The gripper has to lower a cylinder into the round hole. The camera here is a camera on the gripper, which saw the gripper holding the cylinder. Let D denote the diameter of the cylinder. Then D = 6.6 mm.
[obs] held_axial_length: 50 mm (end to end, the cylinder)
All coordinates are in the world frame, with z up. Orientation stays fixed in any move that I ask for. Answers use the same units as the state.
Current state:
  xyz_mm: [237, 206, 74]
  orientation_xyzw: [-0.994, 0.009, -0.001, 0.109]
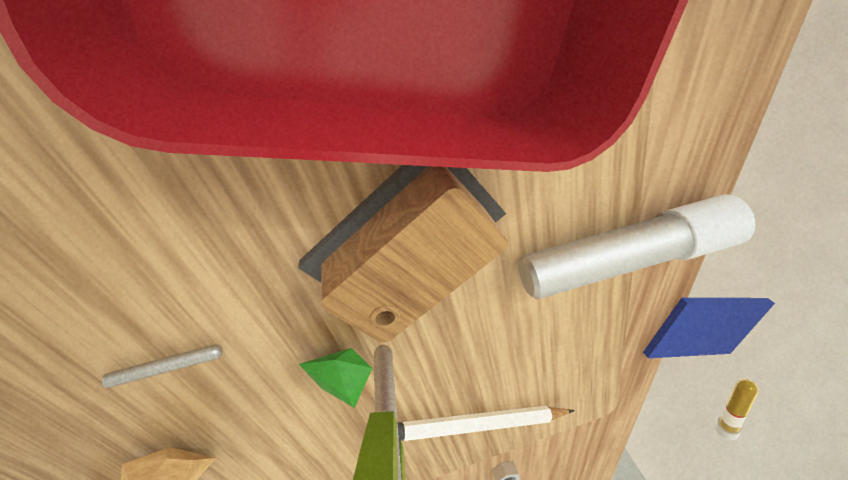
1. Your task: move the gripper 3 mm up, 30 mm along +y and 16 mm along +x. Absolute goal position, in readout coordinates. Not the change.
[253, 236, 77]
